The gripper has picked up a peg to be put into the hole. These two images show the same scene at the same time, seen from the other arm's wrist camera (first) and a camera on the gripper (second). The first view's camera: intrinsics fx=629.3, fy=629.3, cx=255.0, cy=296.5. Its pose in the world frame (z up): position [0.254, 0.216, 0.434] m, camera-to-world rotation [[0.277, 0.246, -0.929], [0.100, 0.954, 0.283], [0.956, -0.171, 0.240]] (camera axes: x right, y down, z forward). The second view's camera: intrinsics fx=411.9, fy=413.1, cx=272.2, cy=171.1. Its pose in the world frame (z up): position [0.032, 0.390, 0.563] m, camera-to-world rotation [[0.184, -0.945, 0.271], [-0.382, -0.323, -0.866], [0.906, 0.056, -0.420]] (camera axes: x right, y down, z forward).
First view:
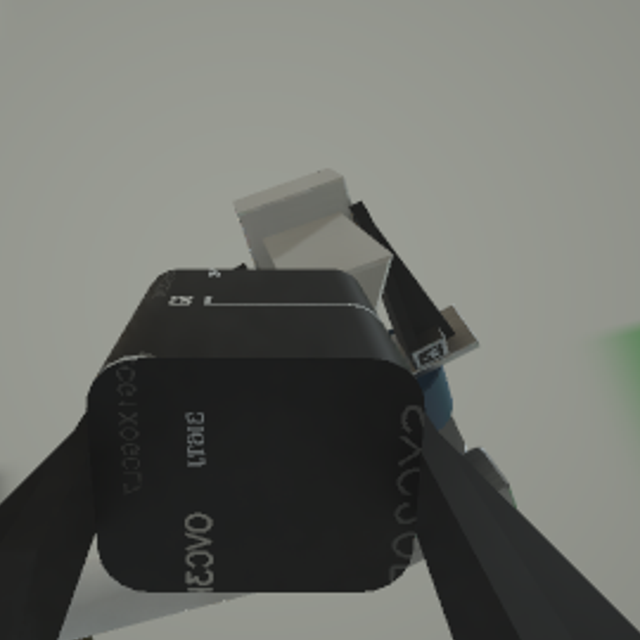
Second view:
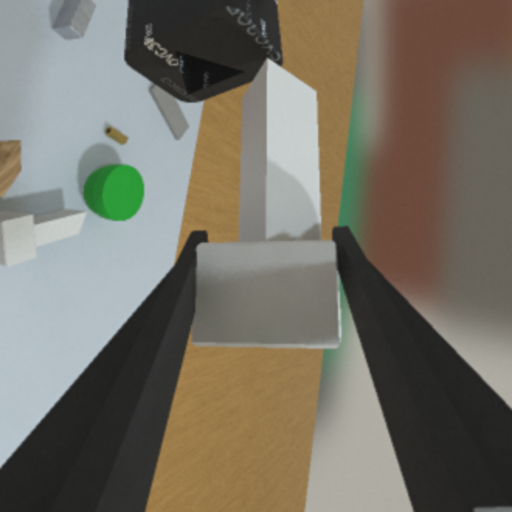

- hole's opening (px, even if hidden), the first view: (236, 334)
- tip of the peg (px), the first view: (349, 302)
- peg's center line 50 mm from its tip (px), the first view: (313, 255)
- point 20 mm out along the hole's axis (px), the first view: (238, 310)
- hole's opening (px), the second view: (203, 73)
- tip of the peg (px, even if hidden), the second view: (275, 80)
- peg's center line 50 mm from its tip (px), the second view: (275, 213)
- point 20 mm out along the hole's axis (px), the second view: (203, 116)
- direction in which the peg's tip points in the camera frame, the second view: [0.00, -0.95, 0.31]
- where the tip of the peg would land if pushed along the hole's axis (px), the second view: (272, 53)
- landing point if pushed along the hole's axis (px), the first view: (357, 317)
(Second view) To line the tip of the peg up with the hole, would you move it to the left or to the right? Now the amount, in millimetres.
left, 28 mm
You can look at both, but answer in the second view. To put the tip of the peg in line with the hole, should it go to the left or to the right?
left
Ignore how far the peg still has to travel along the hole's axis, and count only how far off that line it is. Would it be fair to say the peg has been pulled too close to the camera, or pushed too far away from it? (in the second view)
pulled
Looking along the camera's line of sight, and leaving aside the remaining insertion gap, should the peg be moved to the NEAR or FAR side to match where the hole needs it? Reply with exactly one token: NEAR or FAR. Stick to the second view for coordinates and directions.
FAR
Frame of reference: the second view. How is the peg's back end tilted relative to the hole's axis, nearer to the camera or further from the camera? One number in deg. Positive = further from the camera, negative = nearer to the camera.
+5
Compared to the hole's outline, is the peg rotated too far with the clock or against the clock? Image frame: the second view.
with
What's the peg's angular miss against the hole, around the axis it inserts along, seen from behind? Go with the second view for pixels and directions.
18 degrees clockwise
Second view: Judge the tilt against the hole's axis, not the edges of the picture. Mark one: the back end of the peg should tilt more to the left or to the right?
right
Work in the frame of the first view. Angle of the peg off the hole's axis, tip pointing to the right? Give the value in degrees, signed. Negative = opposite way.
+5
